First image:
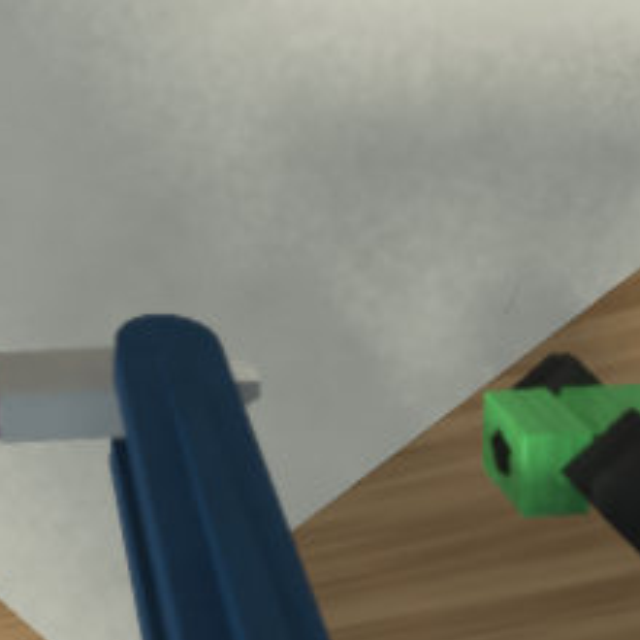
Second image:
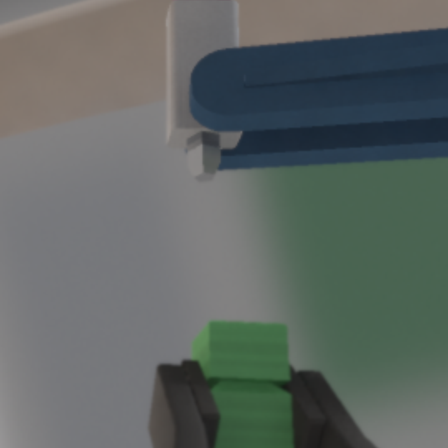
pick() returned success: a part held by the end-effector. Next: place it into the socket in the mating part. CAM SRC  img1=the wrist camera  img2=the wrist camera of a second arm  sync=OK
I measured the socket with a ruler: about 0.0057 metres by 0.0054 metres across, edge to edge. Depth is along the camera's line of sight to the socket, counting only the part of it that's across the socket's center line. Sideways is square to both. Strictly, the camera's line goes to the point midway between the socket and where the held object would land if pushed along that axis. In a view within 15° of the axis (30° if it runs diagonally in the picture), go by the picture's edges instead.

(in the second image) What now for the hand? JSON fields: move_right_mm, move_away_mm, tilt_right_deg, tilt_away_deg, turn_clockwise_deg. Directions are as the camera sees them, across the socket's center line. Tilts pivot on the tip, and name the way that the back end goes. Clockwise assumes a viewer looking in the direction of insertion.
{"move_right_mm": 4.1, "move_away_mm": -8.6, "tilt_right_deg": 0, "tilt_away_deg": 0, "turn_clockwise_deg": -3}

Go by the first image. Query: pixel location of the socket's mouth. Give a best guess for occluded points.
[501, 452]

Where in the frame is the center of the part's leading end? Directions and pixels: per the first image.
[257, 383]

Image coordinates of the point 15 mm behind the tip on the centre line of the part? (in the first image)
[132, 389]

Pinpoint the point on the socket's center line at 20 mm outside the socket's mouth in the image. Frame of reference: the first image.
[335, 460]

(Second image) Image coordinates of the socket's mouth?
[237, 331]

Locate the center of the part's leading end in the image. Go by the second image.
[204, 177]

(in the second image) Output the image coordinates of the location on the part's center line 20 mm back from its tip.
[202, 69]

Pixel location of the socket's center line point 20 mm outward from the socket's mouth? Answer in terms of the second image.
[233, 201]

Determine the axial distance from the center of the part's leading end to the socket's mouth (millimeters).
29

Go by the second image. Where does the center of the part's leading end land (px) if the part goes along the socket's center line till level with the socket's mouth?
[208, 348]

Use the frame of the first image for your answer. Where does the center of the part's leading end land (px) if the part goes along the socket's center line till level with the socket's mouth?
[496, 371]
